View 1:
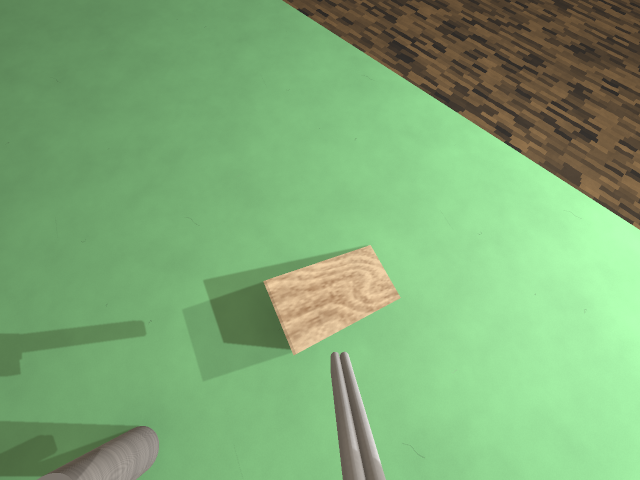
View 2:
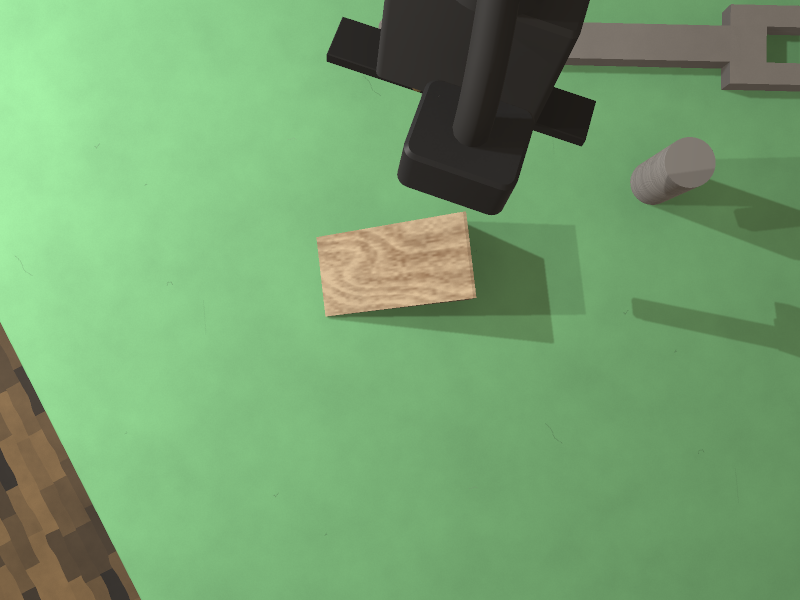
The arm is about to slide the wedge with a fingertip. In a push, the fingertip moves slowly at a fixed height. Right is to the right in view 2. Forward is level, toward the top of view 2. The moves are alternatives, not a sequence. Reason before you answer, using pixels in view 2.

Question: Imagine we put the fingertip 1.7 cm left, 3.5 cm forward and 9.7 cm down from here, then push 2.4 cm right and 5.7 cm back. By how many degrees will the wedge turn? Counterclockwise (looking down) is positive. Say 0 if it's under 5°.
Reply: Center of mass: (414, 264)
Path: (400, 157) to (436, 240)
Looking along the push, its line passes 2.0 cm left of the center of mass.
Pushing on the left turns it clockwise.
Answer: -16

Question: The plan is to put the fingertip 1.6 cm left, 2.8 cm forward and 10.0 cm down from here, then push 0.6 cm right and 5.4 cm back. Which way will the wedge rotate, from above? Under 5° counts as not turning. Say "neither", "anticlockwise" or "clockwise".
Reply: Center of mass: (414, 264)
Path: (401, 168) to (410, 247)
Looking along the push, its line passes 0.1 cm right of the center of mass.
That leaves almost no lever to turn it.
Answer: neither

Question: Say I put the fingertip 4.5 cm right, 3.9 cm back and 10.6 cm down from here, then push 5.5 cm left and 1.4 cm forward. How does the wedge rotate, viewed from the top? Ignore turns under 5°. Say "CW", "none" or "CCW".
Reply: Center of mass: (414, 264)
Path: (490, 266) to (411, 246)
Looking along the push, its line passes 1.3 cm right of the center of mass.
Pushing on the right turns it counterclockwise.
Answer: CCW
